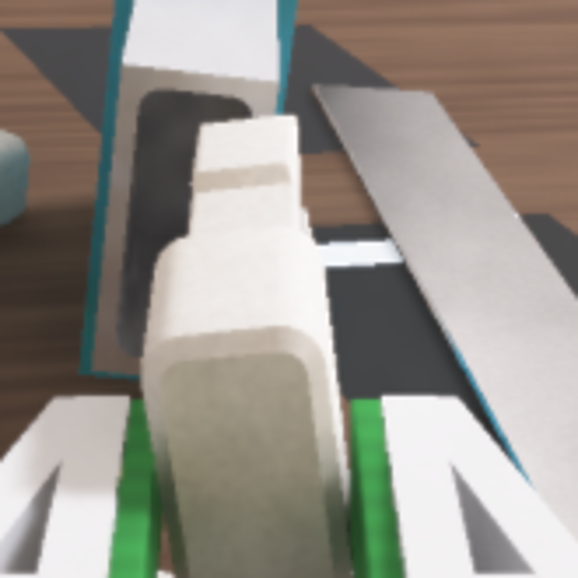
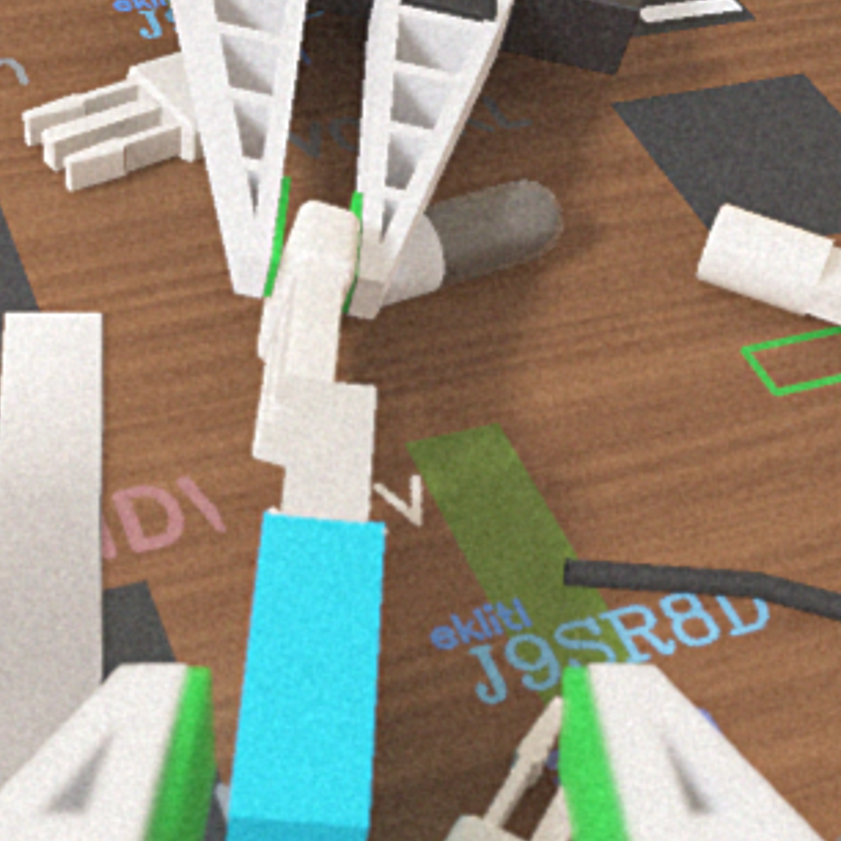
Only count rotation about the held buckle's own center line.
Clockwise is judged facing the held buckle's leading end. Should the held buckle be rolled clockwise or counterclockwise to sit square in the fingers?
counterclockwise
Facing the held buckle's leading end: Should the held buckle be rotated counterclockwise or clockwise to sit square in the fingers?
counterclockwise
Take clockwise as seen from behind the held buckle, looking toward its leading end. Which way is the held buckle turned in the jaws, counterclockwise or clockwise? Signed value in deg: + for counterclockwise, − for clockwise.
7.1
